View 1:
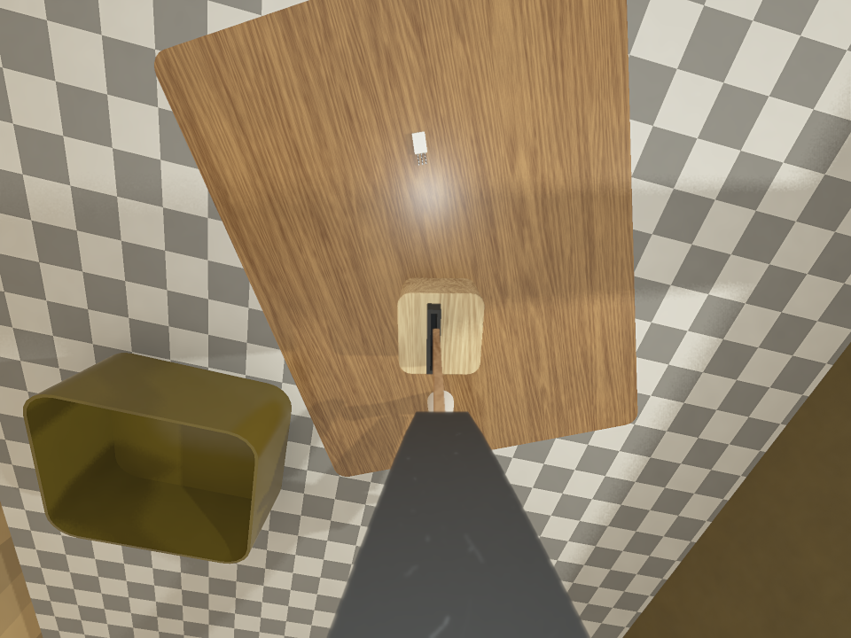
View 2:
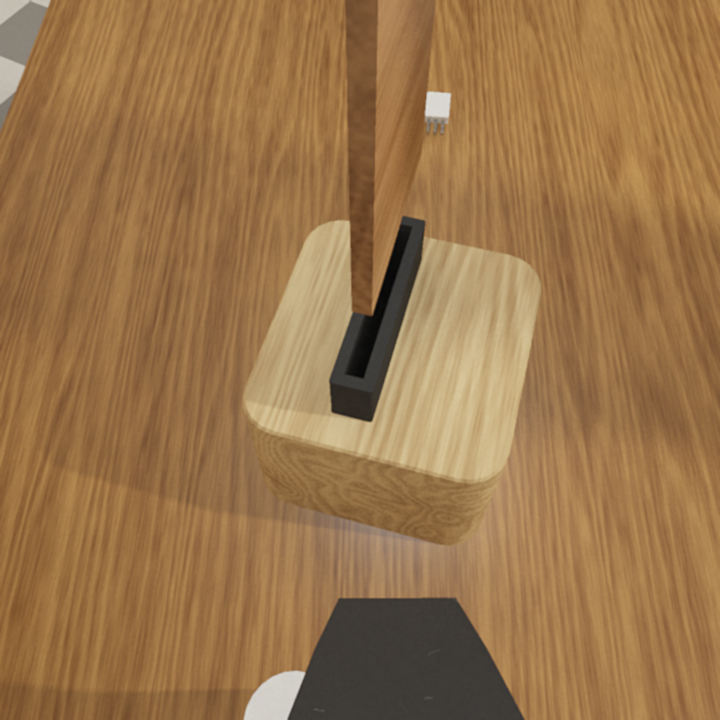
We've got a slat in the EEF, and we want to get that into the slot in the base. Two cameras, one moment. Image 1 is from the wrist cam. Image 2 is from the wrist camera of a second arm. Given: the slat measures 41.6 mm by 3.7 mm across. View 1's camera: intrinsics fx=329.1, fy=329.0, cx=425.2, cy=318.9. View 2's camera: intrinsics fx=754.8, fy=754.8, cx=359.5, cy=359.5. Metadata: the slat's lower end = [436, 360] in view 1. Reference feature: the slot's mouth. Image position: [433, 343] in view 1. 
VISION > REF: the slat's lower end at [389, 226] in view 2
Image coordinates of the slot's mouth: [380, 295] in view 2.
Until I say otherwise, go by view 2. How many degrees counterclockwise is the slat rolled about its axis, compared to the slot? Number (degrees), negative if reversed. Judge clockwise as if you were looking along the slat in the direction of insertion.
1.1

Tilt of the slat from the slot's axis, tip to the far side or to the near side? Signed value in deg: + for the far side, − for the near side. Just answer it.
0.0
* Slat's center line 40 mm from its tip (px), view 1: [437, 399]
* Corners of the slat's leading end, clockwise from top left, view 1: [432, 328], [439, 328], [439, 390], [433, 390]
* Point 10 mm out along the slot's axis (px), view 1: [433, 350]
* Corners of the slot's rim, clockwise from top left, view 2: [395, 222], [412, 226], [363, 379], [344, 374]
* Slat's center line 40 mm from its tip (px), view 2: [397, 42]
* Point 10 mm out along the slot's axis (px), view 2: [381, 267]
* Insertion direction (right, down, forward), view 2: [0.00, 0.52, 0.86]
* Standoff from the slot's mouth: 23.4 mm
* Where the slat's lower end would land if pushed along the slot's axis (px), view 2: [385, 299]
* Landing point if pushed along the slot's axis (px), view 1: [435, 344]
